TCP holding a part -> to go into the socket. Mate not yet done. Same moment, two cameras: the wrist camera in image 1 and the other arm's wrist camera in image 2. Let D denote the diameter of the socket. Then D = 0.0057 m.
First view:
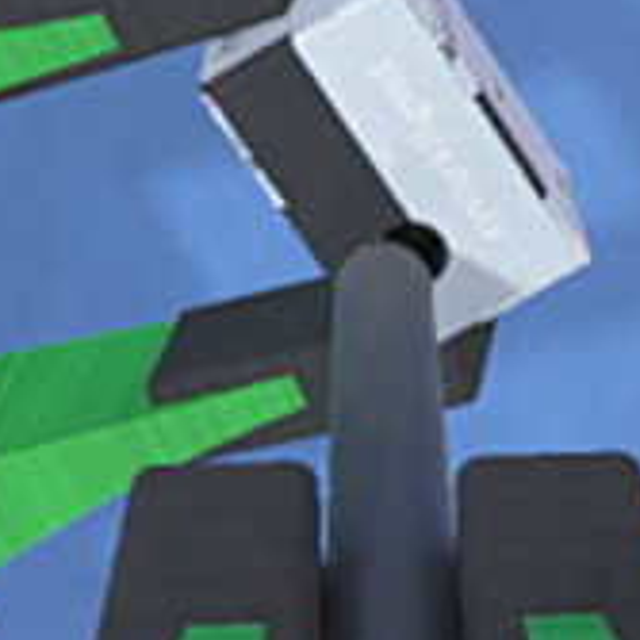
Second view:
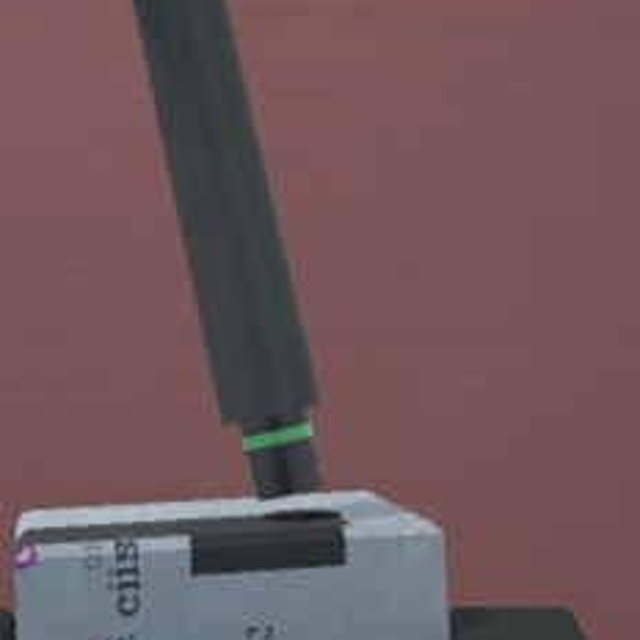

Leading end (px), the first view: [382, 268]
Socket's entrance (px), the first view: [411, 255]
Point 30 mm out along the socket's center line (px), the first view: [430, 470]
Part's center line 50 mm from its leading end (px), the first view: [390, 552]
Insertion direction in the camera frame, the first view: [-0.02, -0.26, 0.97]
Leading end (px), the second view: [290, 493]
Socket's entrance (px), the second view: [300, 515]
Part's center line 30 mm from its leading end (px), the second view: [202, 103]
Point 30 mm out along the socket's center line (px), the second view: [282, 118]
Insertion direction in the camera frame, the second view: [0.04, 0.99, -0.11]
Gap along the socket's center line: 1.9 mm
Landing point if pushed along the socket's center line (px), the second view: [291, 520]
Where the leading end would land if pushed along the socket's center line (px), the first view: [382, 257]
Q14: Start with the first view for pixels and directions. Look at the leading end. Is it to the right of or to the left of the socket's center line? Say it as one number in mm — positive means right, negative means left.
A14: -2.4
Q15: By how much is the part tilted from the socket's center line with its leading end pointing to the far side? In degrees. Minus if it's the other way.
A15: 11
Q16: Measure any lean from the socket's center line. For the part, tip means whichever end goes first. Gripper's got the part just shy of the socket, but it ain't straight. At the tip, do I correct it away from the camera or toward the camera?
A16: Toward
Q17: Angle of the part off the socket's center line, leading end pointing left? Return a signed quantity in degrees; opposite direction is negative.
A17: 0
